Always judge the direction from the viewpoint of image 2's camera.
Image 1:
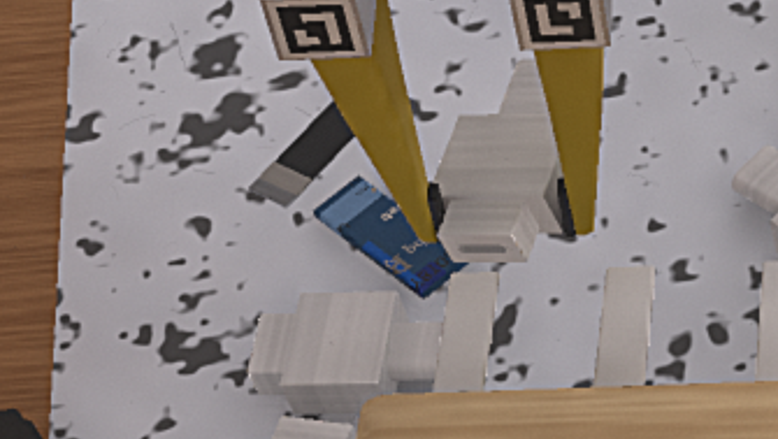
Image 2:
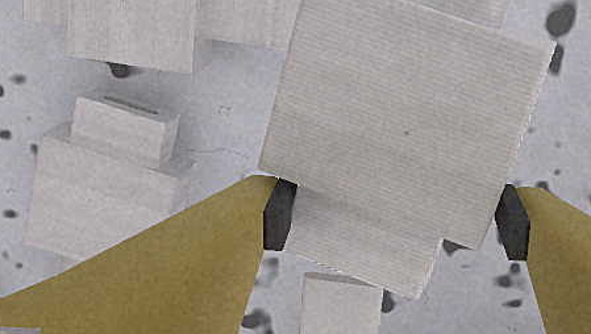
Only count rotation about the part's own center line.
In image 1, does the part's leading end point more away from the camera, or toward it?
toward
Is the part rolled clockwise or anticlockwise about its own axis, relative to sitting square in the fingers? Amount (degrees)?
clockwise, 13 degrees
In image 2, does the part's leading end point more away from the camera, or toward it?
away
